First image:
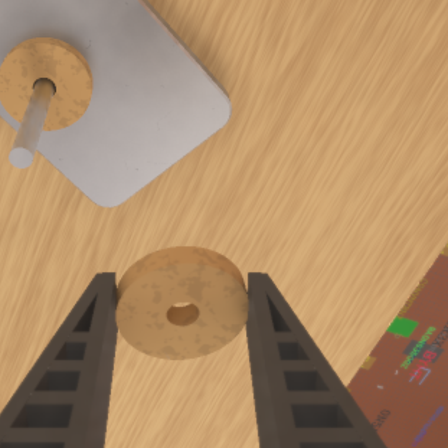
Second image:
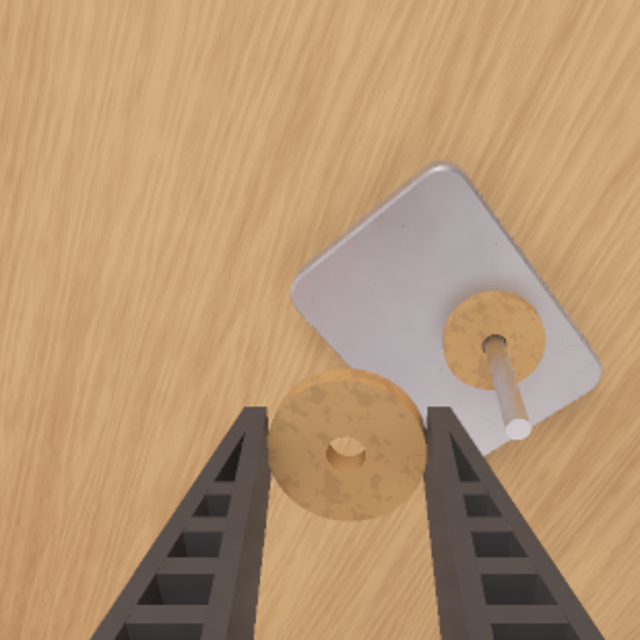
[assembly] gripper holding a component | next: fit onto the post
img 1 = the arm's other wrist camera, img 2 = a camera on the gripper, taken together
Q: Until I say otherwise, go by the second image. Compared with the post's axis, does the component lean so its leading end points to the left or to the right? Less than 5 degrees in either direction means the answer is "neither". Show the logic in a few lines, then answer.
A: Leading end at (348,439)
10 mm back along its center line: (344,464)
If it were straight, that would be at (346,468)
The difference has a component of 1.7 px to the left
At about 5.35 px/mm, that's 1.7 / 5.35 = 0.3 mm
Its back end leans asin(0.3 / 10) = 2° that way, so its leading end points to the right
Final answer: neither
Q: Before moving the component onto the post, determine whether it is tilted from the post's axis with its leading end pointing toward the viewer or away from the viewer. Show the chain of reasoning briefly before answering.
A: If it were straight, the component would be seen about 33° from end-on
It's seen about 28° from end-on
Its back end leans 33 - 28 = 5° toward the viewer, so its leading end points away from the viewer
Final answer: Away
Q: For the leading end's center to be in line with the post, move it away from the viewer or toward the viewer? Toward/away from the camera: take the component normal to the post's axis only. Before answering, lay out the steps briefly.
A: The second image: leading end at (348,439), post at (518,429)
The first image: leading end at (180,295), post at (20,158)
Let g be the gap along the axis, d the offset away from the second image's camera, and s the offset to the right in the second image
s ≈ -36.9 mm
In the second image it looks -6.9 mm out along the axis: 0.55 g + 0.82 d + 0.15 s = -6.9
In the first image it looks 19.0 mm out along the axis: 0.5 g - 0.74 d + 0.46 s = 19.0
Solving: g = 34.9 mm, d = -25.1 mm
Final answer: Away
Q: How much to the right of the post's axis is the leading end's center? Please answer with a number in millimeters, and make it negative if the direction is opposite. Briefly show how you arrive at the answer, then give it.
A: Leading end at (348,439), post at (518,429)
Gap along the axis ≈ 34.9 mm
Pushed straight on, it lands at (354,359)
Its miss has a component of 153.8 px to the left
Scale that way ≈ 4.17 px/mm
Offset = 153.8 / 4.17 = 36.9 mm
Final answer: -36.9
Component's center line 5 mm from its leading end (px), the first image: (182,310)
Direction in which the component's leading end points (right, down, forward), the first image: [-0.09, -0.55, 0.83]
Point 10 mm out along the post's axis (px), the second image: (524,452)
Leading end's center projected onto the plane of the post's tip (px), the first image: (175,214)
